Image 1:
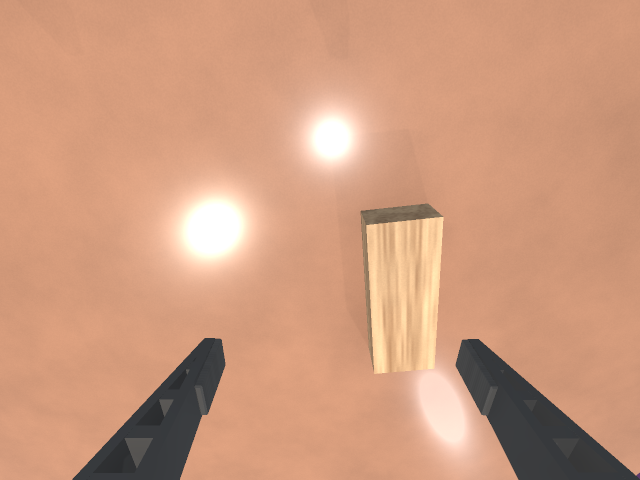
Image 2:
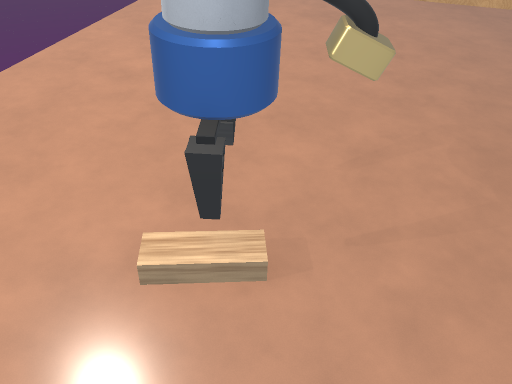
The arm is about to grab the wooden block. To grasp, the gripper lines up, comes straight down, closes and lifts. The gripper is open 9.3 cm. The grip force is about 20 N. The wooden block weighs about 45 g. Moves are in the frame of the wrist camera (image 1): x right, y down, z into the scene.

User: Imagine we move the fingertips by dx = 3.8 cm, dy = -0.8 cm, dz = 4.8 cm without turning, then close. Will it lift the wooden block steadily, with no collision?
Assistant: Yes
